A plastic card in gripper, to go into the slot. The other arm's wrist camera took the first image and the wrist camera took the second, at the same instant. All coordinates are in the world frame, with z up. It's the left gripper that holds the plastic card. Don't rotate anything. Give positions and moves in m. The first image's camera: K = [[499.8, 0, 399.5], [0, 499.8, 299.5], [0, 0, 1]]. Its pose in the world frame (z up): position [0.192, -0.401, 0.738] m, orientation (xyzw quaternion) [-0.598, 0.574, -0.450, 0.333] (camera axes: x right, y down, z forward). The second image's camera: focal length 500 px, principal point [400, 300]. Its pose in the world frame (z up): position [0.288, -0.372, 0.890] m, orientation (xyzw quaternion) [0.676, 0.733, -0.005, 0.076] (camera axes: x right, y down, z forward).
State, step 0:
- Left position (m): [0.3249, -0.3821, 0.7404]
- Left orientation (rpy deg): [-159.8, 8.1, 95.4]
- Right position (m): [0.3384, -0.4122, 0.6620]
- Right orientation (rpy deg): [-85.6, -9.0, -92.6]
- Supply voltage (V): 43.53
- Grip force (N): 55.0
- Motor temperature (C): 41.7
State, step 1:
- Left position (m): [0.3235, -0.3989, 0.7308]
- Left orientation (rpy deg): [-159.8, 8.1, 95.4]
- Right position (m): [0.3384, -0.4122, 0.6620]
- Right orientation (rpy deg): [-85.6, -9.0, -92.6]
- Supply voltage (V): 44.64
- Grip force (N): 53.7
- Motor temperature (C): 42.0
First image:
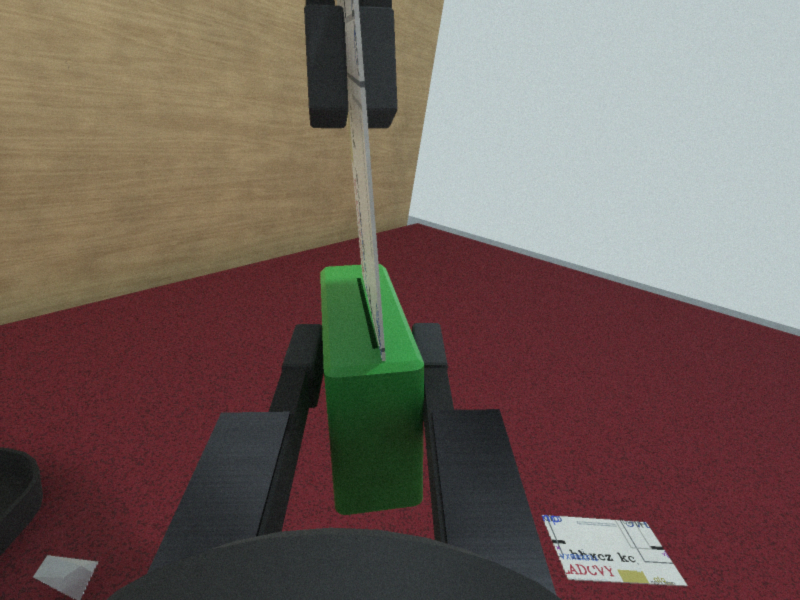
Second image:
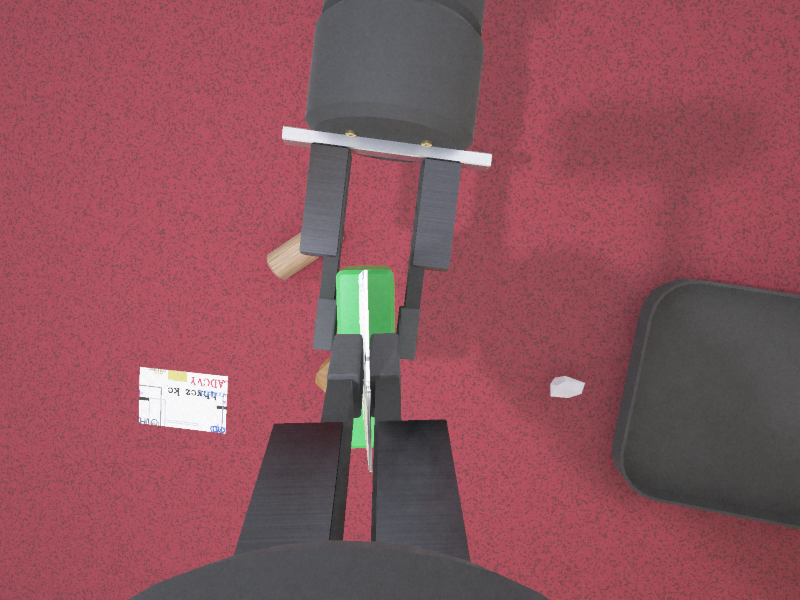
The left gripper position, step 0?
[0.3249, -0.3821, 0.7404]

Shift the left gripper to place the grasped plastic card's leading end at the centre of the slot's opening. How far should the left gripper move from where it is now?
[0.0076, 0.0016, -0.0025]
